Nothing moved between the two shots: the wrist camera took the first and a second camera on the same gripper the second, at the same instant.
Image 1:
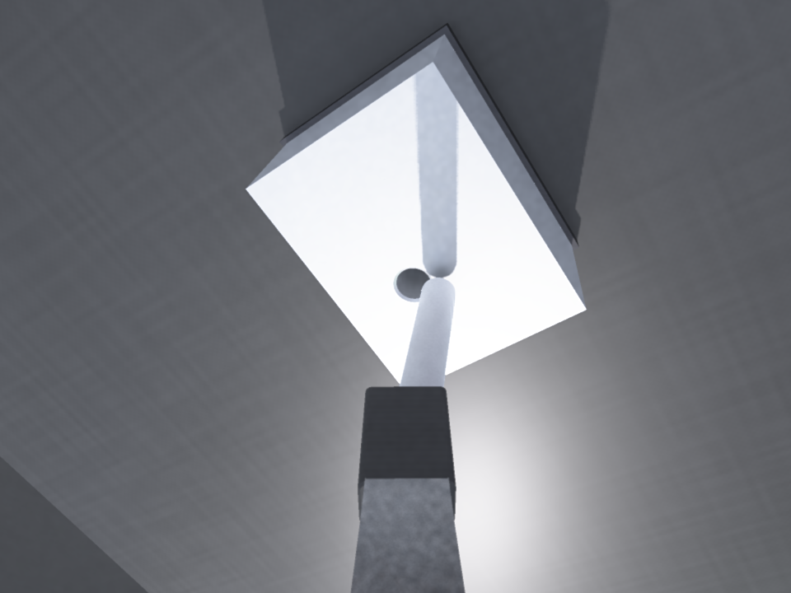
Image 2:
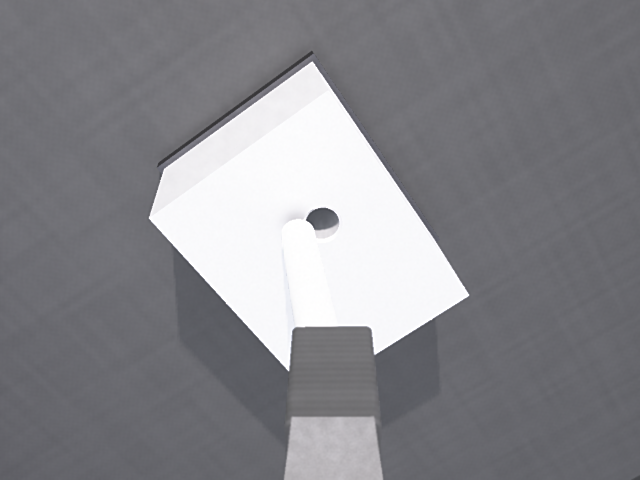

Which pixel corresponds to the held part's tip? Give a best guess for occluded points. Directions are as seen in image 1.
(439, 291)
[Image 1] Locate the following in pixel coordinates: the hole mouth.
(413, 284)
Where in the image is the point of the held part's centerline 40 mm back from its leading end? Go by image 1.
(426, 361)
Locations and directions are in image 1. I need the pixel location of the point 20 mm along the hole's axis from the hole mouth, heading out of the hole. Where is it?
(406, 317)
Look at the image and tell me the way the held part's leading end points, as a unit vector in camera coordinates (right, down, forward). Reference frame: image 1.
[0.14, -0.46, 0.87]
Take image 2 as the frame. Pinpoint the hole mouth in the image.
(322, 224)
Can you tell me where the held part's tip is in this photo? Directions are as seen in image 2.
(297, 233)
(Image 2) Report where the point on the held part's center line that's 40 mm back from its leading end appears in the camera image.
(311, 301)
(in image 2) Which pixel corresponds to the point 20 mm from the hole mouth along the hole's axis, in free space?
(330, 251)
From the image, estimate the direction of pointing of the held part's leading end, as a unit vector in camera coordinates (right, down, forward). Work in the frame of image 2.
[-0.12, -0.46, 0.88]
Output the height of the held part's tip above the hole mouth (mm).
4.5 mm
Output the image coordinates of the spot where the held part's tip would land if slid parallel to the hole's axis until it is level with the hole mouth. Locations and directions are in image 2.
(296, 227)
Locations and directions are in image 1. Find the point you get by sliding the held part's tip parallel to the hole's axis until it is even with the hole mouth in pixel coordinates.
(440, 284)
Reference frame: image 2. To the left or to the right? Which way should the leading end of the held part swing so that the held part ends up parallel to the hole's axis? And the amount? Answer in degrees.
0 deg
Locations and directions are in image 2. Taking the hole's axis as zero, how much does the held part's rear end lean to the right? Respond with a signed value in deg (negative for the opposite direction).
0
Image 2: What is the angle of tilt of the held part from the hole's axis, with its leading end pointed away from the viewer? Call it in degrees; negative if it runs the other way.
-2
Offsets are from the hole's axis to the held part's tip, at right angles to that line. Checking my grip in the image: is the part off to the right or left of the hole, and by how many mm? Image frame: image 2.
Left, 8.5 mm
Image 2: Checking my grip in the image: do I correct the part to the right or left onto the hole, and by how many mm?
Right, 8.5 mm
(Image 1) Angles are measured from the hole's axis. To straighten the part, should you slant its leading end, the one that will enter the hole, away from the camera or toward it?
toward
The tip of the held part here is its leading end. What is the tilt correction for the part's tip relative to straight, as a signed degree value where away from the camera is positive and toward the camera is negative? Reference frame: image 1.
-2°
